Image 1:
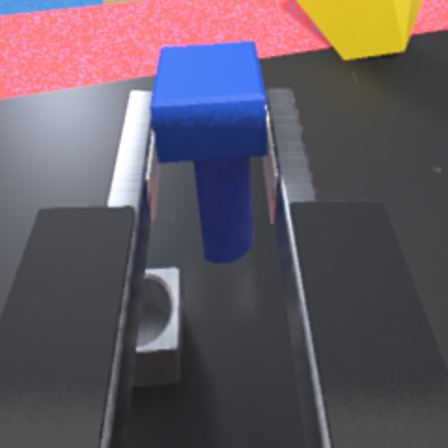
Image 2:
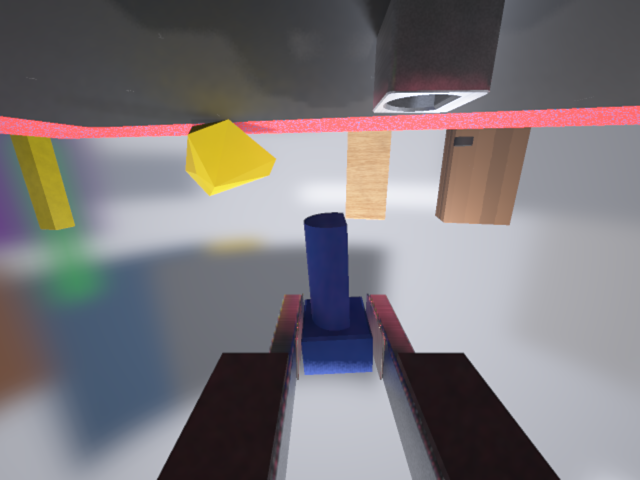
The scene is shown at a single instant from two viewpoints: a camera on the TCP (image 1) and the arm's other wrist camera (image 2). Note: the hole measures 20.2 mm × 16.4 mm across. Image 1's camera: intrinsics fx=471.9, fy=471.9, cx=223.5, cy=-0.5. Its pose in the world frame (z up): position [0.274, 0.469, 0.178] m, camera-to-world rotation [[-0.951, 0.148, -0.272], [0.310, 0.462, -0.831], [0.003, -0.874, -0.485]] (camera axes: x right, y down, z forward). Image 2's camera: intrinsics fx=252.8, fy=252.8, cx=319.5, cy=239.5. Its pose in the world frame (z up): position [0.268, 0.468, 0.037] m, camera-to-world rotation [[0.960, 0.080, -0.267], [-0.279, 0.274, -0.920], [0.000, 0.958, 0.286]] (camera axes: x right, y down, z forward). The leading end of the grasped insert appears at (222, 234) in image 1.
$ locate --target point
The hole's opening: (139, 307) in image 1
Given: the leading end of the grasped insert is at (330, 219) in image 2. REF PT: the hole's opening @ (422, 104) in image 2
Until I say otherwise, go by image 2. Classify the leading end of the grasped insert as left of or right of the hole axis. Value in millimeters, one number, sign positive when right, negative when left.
-25.9
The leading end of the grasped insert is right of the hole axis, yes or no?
no
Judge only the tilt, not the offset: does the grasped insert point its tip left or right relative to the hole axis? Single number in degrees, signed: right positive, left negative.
-2.5
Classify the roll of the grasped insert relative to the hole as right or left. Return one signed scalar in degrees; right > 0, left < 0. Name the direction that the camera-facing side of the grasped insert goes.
2.0
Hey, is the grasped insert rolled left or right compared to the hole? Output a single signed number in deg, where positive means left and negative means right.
-2.0
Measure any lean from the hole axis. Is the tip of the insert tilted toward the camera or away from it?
toward
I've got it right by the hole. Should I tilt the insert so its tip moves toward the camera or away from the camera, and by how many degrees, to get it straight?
Tip away from the camera, 5.4°
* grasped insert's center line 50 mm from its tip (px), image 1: (209, 88)
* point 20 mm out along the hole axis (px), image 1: (133, 269)
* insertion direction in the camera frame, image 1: [0.00, 0.87, 0.49]
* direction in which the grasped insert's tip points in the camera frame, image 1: [0.06, 0.91, 0.41]
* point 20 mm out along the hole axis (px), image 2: (414, 175)
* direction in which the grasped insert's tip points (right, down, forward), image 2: [-0.06, -0.93, -0.36]
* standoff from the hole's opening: 34.1 mm
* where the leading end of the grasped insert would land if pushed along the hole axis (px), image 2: (331, 104)
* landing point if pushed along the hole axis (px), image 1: (222, 302)
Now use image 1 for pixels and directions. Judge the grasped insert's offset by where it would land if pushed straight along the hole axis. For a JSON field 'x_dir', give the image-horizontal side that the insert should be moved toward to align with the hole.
left
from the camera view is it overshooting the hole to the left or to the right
to the right
